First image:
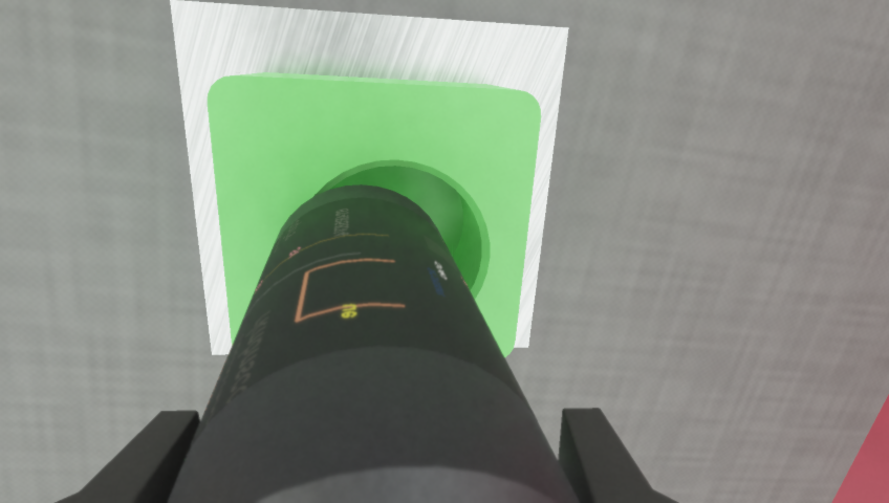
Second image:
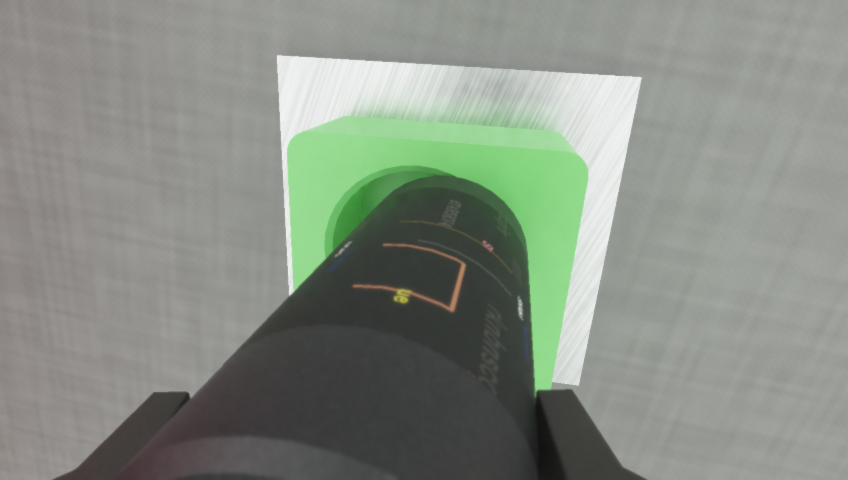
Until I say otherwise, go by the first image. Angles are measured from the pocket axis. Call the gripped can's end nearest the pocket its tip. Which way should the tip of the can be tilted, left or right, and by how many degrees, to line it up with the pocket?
Right, 2 degrees
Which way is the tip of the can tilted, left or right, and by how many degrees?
Left, 2 degrees
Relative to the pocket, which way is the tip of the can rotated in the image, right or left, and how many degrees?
Left, 2 degrees
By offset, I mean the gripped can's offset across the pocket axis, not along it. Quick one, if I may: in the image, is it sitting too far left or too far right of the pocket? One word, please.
left
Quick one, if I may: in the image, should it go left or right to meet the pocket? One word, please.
right
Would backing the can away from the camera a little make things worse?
Yes
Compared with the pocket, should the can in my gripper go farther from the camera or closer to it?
It should go closer to the camera.
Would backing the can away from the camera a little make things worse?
Yes
